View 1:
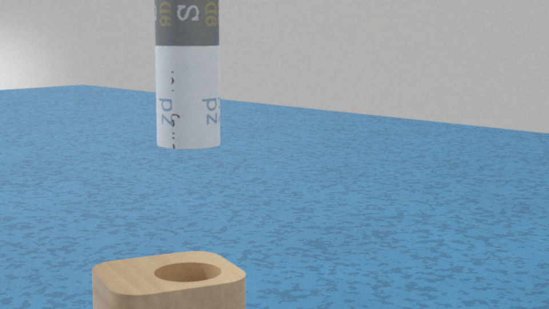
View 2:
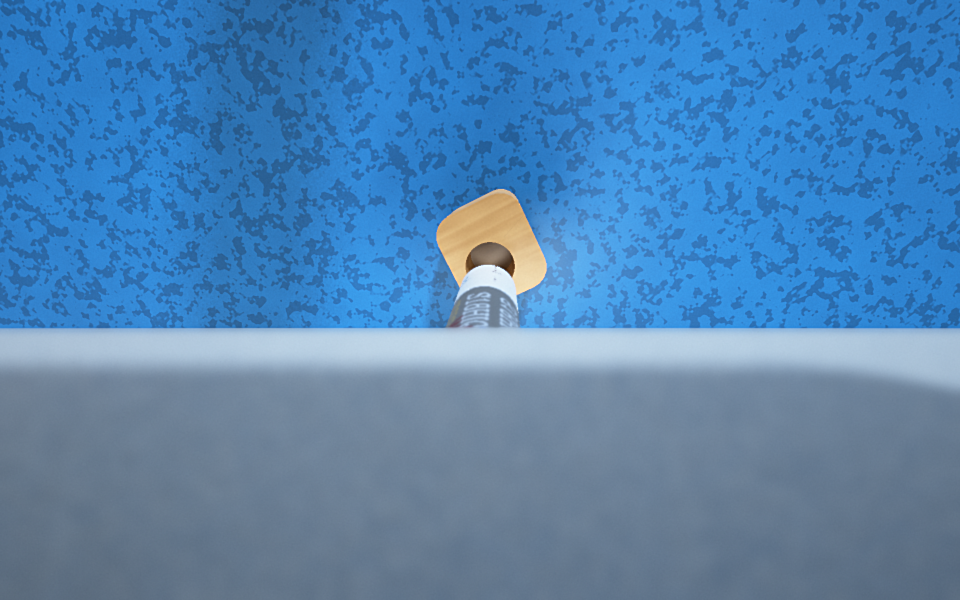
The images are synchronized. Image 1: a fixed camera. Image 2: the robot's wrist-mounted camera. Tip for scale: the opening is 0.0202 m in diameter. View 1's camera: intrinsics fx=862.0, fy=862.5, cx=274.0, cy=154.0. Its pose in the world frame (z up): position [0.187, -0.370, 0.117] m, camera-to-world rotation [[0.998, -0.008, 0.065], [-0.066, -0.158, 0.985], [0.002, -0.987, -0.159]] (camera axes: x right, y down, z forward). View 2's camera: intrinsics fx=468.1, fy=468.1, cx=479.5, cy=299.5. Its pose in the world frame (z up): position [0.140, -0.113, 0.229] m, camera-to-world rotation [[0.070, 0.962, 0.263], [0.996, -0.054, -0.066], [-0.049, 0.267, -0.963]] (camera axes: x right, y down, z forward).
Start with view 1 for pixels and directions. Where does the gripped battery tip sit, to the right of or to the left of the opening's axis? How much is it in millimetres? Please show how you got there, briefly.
Leading end at (188, 145), opening at (187, 271)
Gap along the axis ≈ 38.1 mm
Pushed straight in, it lands at (190, 271)
Its miss has a component of 2.7 px to the right
Scale that way ≈ 3.36 px/mm
Offset = 2.7 / 3.36 = 0.8 mm
=> 0.8 mm right
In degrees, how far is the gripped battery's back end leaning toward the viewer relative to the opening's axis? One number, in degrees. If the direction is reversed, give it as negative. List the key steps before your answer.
If it were straight, the gripped battery would be seen about 81° from end-on
It's seen about 82° from end-on
Its back end leans 82 - 81 = 1° away from the viewer, so its leading end points toward the viewer
=> -1
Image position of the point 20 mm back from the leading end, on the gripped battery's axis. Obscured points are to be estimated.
(187, 76)
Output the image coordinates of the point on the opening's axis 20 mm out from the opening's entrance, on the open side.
(186, 206)
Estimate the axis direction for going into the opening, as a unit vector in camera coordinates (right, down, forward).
[0.00, 0.99, 0.16]
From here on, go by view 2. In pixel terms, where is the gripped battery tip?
(487, 291)
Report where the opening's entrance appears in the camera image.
(490, 266)
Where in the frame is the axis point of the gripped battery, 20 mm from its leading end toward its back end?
(485, 309)
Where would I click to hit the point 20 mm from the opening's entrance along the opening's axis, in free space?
(488, 277)
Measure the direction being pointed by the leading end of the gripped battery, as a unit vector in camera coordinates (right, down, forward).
[0.05, -0.27, 0.96]
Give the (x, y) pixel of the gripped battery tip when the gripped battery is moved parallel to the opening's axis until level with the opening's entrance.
(490, 268)
